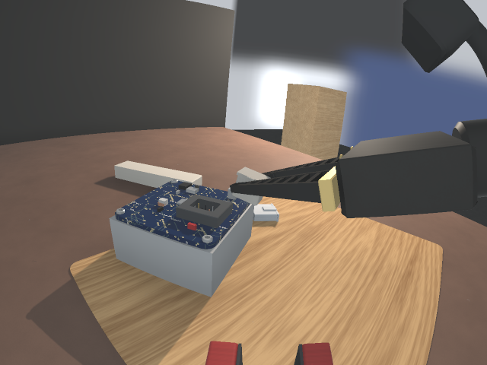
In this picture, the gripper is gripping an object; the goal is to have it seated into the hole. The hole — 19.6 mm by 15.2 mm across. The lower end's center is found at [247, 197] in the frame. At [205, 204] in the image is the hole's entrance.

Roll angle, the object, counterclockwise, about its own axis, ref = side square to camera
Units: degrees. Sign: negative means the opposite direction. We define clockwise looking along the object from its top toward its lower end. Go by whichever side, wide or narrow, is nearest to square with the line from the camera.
-13
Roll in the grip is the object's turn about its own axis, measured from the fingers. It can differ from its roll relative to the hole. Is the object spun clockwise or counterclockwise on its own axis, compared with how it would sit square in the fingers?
counterclockwise
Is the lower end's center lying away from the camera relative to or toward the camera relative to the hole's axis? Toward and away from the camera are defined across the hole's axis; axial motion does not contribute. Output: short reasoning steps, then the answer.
Lower end at [247, 197], hole at [205, 204]
Gap along the axis ≈ 11.3 mm
Pushed straight in, it lands at [245, 211]
Its miss has a component of 4.3 px toward the camera
Scale that way ≈ 0.6 px/mm
Offset = 4.3 / 0.6 = 7.2 mm
Answer: toward
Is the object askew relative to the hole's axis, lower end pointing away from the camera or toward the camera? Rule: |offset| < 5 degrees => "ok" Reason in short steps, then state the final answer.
If it were straight, the object would be seen about 67° from end-on
It's seen about 64° from end-on
Its top leans 67 - 64 = 3° toward the camera, so its lower end points away from the camera
Answer: ok
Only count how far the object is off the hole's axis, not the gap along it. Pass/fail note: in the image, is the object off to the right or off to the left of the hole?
Off to the right
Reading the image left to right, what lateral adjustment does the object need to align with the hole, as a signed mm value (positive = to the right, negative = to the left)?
-30.0 mm
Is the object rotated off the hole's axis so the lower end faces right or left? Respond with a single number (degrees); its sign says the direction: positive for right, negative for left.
-11
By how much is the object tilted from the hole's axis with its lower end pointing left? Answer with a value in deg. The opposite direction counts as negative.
+11
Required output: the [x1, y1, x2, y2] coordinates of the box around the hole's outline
[188, 198, 221, 211]
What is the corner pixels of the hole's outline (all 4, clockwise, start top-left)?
[188, 205], [198, 198], [221, 203], [212, 211]
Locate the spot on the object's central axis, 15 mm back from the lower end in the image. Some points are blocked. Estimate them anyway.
[253, 178]
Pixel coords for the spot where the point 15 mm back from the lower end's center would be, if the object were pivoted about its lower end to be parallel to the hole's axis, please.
[249, 177]
